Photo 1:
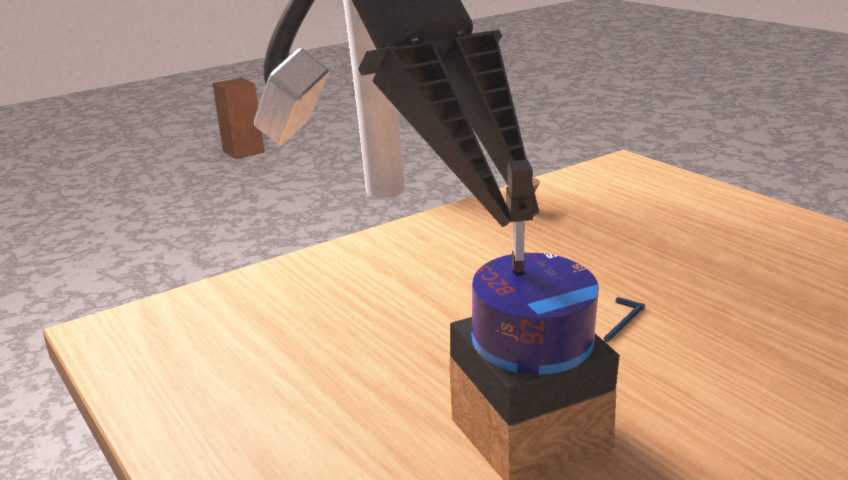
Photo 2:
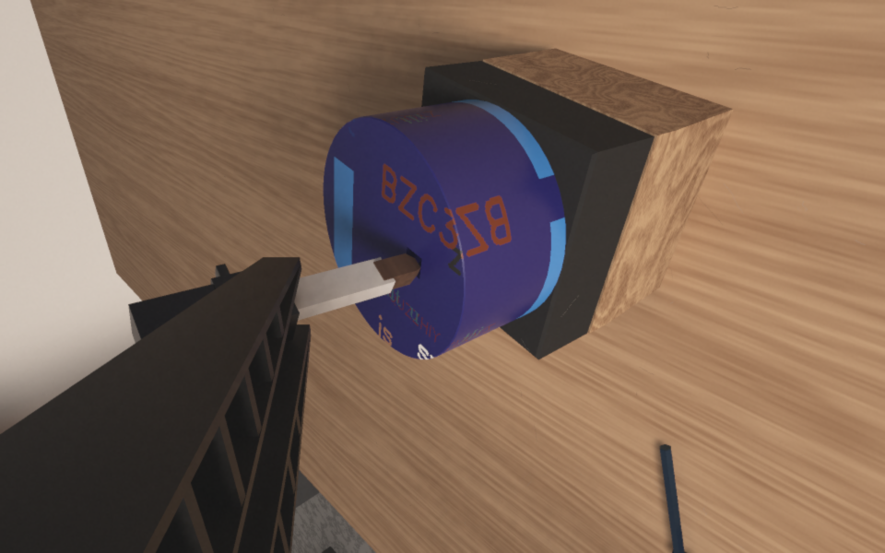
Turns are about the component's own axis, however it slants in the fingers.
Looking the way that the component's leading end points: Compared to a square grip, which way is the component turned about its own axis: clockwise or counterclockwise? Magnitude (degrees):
Clockwise, 27 deg
